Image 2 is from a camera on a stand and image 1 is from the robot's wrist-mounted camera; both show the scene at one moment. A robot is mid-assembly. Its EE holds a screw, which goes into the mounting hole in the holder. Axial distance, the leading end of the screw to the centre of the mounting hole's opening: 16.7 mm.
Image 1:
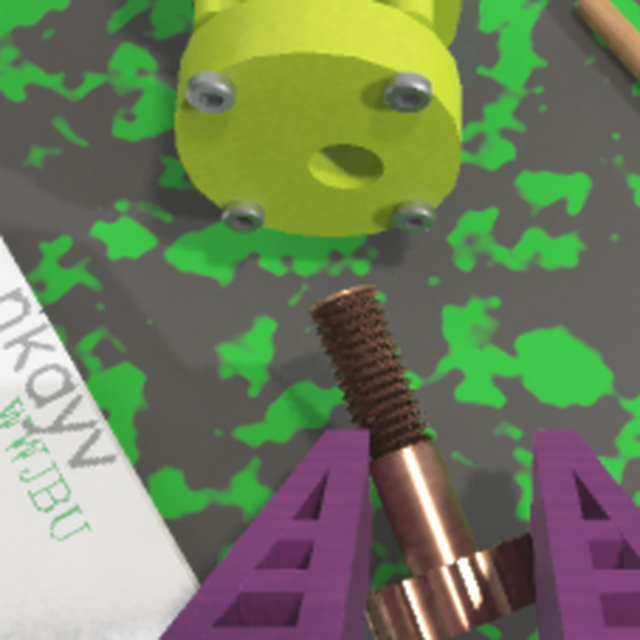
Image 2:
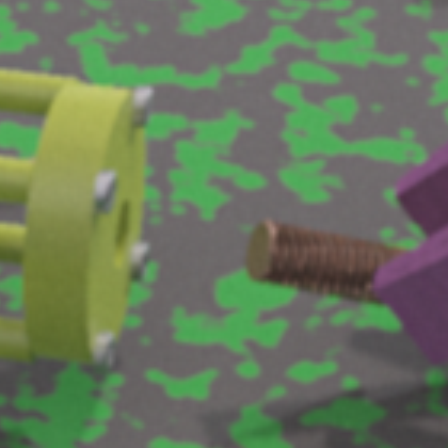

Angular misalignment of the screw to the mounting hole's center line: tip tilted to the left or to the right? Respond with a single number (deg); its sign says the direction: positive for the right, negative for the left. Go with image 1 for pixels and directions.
-23

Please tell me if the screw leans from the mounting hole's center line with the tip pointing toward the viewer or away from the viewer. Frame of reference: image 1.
Toward

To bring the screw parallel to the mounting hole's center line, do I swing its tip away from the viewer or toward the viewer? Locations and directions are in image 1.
Away
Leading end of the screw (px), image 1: (341, 297)
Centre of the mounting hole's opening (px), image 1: (346, 166)
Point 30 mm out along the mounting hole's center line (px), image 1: (337, 410)
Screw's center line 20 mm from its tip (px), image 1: (409, 472)
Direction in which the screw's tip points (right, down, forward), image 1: [-0.36, -0.93, 0.06]
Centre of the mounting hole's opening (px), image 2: (122, 233)
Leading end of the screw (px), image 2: (257, 250)
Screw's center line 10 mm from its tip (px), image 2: (332, 265)
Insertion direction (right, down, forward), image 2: [-0.97, -0.13, 0.20]
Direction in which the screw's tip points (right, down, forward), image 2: [-0.94, -0.17, -0.29]
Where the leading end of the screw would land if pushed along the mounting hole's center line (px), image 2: (122, 233)
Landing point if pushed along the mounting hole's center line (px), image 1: (346, 167)
